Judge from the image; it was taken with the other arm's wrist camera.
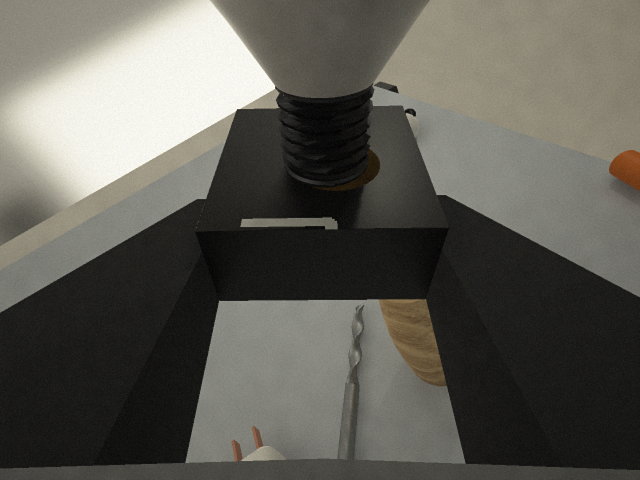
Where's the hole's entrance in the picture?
[335, 163]
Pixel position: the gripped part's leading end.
[325, 164]
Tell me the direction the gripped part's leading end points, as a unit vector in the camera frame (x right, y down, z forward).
[0.04, 0.74, 0.67]
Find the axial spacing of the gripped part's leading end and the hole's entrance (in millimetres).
0.4 mm
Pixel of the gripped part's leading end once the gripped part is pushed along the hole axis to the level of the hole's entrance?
[325, 166]
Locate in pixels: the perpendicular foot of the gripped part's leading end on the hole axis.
[335, 161]
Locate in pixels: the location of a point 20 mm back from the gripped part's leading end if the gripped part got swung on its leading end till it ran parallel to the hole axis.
[325, 29]
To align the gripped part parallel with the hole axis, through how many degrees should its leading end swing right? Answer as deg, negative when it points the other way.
-1
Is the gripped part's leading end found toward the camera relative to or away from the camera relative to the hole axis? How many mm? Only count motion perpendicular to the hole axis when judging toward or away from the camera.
toward, 0.9 mm
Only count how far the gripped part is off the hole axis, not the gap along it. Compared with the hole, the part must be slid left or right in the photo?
Right
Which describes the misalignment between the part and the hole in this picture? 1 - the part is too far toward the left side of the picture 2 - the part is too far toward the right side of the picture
1
